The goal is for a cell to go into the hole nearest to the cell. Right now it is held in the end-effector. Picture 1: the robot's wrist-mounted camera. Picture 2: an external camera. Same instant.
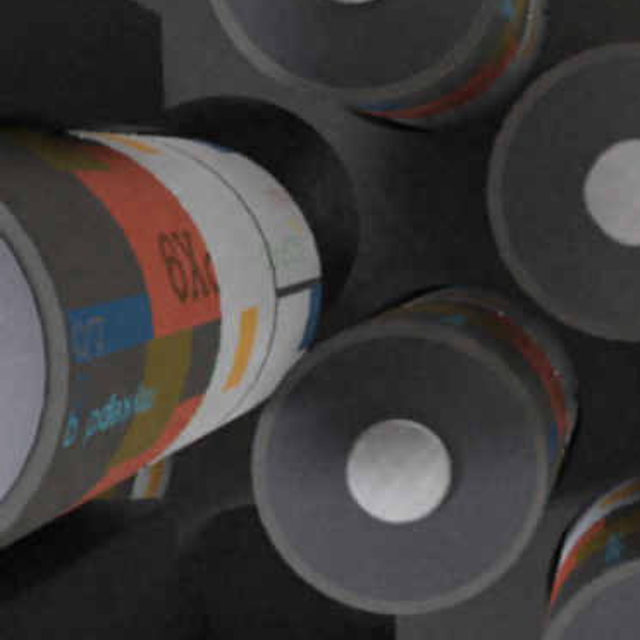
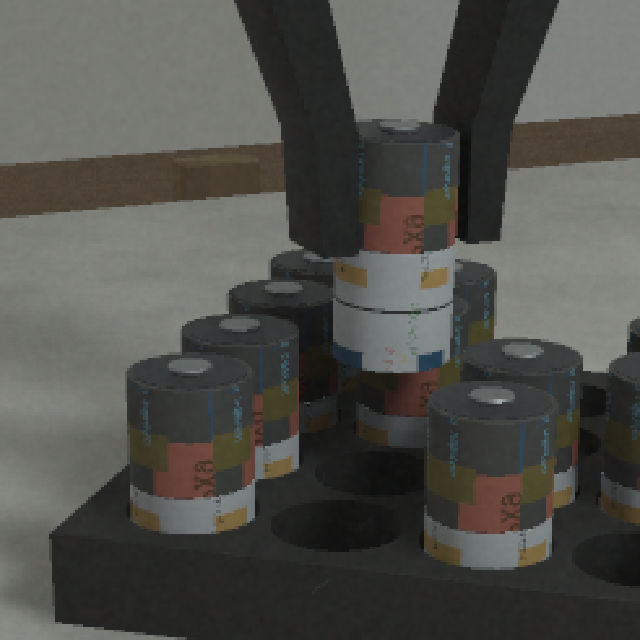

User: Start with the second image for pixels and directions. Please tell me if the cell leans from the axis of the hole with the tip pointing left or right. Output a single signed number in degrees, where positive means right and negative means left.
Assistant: -1
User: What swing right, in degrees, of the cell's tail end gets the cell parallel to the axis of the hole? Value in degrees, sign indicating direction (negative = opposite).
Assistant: -1
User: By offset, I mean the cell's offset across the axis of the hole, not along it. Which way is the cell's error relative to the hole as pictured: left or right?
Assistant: Right
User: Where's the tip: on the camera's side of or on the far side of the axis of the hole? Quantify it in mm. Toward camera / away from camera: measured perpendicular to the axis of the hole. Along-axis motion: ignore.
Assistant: 5.2 mm to the far side
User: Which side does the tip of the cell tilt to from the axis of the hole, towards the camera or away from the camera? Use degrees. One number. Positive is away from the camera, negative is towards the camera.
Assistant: 0
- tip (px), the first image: [177, 283]
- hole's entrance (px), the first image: [229, 224]
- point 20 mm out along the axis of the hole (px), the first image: [161, 229]
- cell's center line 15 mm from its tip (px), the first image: [106, 299]
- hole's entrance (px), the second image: [377, 472]
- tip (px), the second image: [390, 355]
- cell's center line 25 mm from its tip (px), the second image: [395, 245]
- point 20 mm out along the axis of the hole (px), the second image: [378, 388]
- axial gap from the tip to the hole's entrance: 25.9 mm
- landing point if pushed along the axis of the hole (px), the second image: [389, 465]
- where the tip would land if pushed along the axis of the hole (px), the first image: [262, 267]
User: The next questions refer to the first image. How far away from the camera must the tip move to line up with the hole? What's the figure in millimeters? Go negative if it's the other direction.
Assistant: 2.8
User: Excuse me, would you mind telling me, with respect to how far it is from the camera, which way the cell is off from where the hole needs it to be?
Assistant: Too near the camera
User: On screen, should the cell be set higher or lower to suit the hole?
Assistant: higher
